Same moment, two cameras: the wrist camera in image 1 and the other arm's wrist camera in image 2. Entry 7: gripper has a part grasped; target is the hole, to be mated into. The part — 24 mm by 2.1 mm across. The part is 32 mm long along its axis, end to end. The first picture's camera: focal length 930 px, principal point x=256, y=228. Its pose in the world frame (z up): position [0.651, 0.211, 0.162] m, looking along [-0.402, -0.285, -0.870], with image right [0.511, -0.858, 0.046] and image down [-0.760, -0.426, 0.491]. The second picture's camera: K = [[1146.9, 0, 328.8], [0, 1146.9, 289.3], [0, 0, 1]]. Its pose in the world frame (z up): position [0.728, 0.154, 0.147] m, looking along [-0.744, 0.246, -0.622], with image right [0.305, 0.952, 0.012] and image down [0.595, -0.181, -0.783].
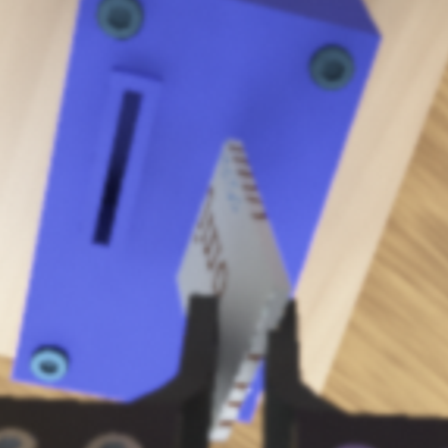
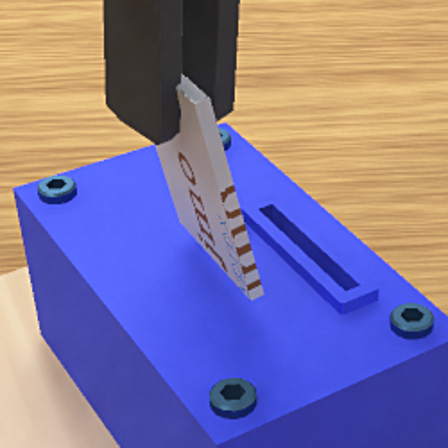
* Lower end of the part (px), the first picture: x=207, y=211
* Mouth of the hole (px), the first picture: x=116, y=171
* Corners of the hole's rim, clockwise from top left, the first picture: x=124, y=88, x=143, y=93, x=109, y=247, x=91, y=243
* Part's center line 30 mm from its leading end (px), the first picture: x=245, y=358
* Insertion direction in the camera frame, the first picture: [-0.05, -0.49, 0.87]
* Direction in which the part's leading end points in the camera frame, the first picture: [-0.19, -0.58, 0.79]
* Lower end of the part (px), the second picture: x=220, y=257
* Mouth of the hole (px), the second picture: x=307, y=245
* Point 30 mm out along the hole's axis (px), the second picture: x=307, y=64
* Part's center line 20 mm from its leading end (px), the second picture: x=185, y=142
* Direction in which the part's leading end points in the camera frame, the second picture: [0.17, 0.75, 0.64]
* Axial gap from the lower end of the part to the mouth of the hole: 1.8 mm
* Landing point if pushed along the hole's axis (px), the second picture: x=220, y=267
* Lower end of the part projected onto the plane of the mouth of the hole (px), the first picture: x=207, y=205
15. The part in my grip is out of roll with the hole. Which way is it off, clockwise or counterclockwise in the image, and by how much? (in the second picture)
Clockwise, by 3°.
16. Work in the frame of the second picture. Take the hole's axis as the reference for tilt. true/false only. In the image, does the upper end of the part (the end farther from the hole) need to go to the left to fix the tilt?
false
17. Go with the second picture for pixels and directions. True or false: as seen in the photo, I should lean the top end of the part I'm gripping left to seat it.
False
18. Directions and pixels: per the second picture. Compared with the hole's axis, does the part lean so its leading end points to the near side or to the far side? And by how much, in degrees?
Far side, 1°
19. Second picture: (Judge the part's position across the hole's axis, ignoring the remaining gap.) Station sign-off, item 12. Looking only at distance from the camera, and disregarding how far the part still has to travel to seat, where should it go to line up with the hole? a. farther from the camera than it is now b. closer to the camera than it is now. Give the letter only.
a
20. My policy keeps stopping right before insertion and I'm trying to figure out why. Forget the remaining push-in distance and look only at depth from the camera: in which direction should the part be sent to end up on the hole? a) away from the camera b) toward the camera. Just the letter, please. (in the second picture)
a
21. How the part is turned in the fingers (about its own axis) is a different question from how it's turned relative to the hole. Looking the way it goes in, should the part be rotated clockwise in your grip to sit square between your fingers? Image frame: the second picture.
No
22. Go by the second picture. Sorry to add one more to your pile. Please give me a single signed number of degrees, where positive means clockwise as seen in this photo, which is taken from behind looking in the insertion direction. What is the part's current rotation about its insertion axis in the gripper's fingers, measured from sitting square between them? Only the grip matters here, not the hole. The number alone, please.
16
